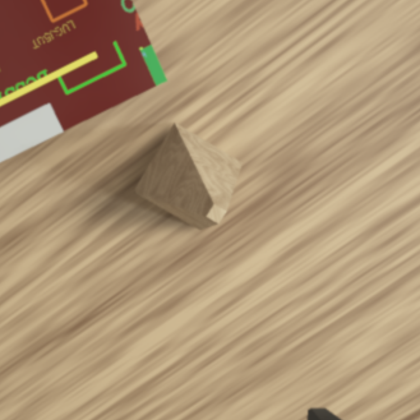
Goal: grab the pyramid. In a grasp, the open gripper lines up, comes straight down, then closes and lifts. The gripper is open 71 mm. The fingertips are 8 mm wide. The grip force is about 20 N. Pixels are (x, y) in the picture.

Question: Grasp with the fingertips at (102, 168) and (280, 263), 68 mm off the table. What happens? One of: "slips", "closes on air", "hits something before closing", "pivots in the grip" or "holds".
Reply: holds
